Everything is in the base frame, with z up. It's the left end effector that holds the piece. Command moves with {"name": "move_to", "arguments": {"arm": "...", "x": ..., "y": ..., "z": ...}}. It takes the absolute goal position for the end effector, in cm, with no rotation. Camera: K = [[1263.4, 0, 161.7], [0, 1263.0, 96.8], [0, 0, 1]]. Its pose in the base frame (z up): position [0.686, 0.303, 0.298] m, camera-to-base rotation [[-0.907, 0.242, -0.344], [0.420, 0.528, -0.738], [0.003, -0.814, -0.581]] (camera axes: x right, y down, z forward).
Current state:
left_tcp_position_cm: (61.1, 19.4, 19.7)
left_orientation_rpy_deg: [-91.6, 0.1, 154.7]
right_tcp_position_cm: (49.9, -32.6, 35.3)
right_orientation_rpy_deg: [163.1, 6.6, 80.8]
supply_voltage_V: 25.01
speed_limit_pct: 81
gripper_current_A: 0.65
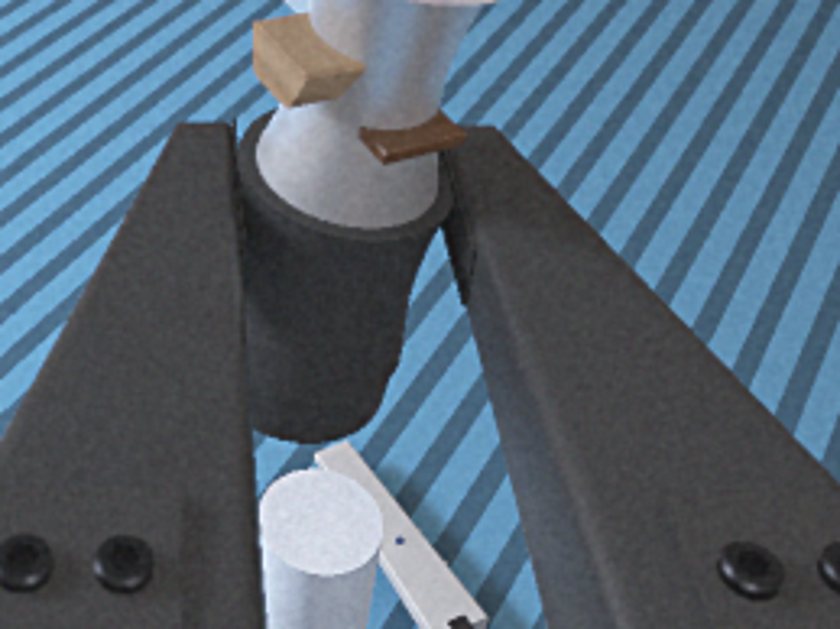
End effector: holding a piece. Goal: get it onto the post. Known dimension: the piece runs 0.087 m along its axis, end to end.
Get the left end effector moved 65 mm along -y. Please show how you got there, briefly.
Now at (61.1, 19.4, 19.7)
Move by (0.0, -6.5, 0.0)
x: 61.1 + 0.0 = 61.1
y: 19.4 - 6.5 = 12.9
z: 19.7 + 0.0 = 19.7
Answer: {"name": "move_to", "arguments": {"arm": "left", "x": 61.1, "y": 12.9, "z": 19.7}}

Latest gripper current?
0.65 A
